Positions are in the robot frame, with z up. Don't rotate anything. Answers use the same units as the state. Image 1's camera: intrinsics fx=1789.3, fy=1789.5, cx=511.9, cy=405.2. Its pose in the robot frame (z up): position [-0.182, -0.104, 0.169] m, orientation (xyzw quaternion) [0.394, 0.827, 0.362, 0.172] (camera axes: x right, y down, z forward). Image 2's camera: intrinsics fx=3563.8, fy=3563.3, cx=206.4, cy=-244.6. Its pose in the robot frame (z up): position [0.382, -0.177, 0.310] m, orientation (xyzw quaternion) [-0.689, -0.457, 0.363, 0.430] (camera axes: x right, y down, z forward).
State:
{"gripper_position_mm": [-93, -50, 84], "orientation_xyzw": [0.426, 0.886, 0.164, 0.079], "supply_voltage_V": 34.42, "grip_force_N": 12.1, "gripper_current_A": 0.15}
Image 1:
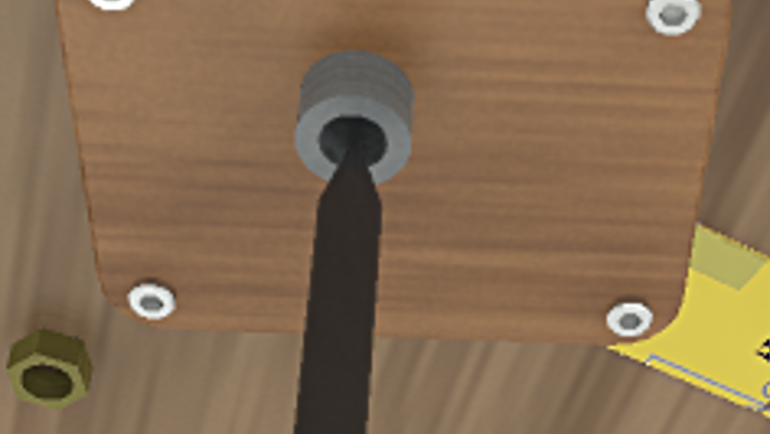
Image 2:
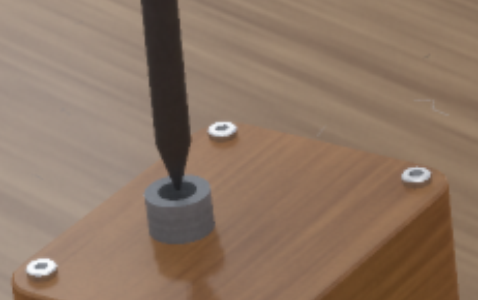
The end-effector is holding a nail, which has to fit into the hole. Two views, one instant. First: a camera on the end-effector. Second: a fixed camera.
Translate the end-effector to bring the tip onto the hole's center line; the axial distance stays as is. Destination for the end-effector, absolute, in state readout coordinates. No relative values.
[-93, -50, 84]
